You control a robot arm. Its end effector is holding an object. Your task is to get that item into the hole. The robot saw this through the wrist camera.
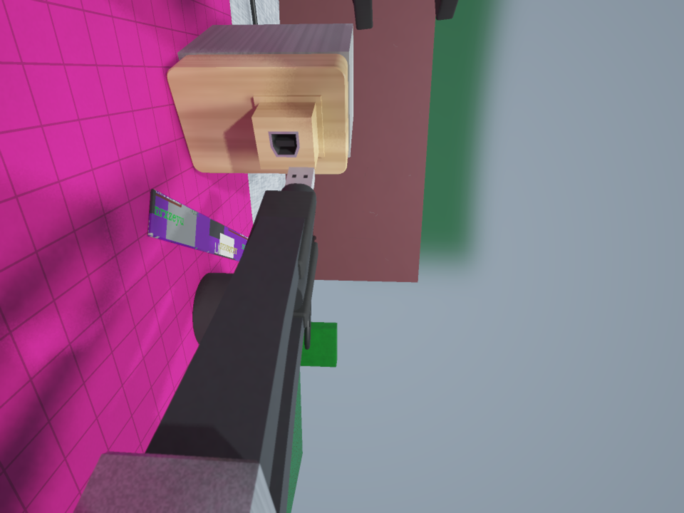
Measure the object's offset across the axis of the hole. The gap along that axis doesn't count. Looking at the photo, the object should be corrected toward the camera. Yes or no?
Yes
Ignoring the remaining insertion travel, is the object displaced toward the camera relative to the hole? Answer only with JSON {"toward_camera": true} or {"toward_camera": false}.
{"toward_camera": false}
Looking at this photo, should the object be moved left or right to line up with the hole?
It should be moved left.
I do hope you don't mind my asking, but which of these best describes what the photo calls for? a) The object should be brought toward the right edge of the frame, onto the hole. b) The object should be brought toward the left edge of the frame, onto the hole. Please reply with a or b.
b
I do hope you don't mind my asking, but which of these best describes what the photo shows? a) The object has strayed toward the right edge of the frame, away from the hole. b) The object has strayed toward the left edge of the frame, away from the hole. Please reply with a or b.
a
